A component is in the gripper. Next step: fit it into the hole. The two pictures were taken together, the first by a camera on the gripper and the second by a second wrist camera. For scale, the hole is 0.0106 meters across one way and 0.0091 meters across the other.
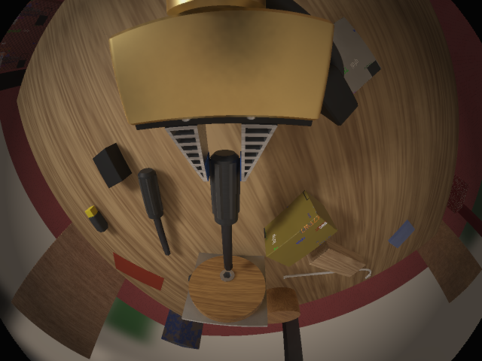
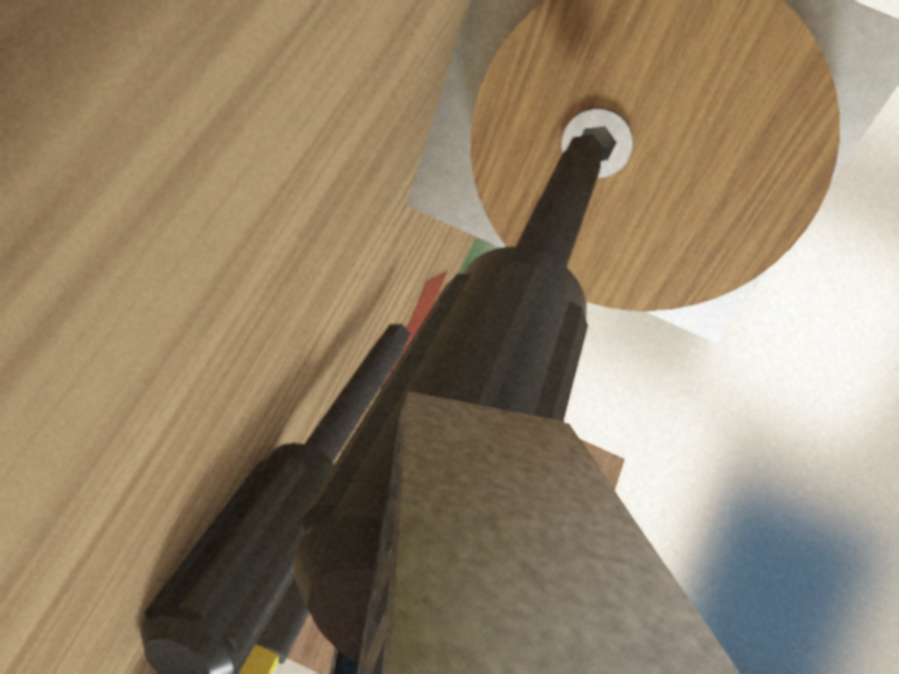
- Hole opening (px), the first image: (227, 275)
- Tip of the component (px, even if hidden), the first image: (228, 267)
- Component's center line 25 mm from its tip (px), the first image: (227, 255)
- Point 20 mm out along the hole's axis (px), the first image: (226, 266)
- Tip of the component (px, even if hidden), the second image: (585, 151)
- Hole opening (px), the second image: (596, 144)
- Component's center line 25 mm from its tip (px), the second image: (570, 188)
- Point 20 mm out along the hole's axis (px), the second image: (586, 171)
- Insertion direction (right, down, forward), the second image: [0.28, -0.53, 0.80]
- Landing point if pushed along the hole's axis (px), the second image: (592, 135)
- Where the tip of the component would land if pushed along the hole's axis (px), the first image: (228, 273)
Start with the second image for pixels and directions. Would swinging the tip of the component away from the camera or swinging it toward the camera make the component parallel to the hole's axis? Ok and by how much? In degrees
1 deg toward
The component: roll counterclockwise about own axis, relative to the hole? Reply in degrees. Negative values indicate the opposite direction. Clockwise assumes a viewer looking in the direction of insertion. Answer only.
3
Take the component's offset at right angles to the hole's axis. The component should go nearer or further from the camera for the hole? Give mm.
Further, 1.9 mm.
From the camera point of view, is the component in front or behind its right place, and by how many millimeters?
In front, 1.9 mm
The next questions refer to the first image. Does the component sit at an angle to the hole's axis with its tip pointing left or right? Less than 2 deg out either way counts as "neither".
neither
